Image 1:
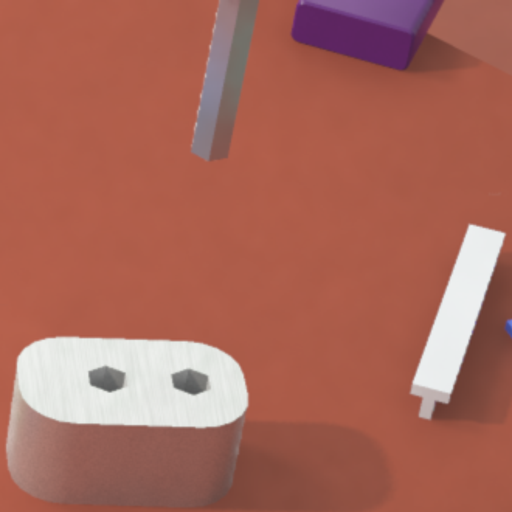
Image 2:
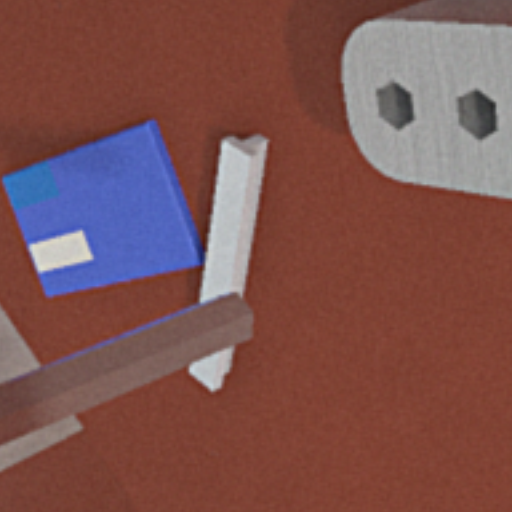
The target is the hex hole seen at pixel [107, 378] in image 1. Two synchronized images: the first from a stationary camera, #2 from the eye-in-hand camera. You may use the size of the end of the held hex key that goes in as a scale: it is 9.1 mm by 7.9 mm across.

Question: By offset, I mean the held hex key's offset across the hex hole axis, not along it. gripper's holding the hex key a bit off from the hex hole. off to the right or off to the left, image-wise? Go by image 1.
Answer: to the right
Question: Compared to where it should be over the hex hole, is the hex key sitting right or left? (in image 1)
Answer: right
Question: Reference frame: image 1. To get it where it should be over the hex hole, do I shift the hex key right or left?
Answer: left
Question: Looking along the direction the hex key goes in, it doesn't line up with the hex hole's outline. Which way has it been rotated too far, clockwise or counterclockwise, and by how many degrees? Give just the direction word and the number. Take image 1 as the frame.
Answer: clockwise 11.0
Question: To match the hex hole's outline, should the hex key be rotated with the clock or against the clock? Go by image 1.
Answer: against
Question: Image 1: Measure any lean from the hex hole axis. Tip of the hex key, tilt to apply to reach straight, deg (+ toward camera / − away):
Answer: 3.6°
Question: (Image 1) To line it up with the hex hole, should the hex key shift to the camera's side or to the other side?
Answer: the camera's side
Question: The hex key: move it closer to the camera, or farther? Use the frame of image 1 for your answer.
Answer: Closer
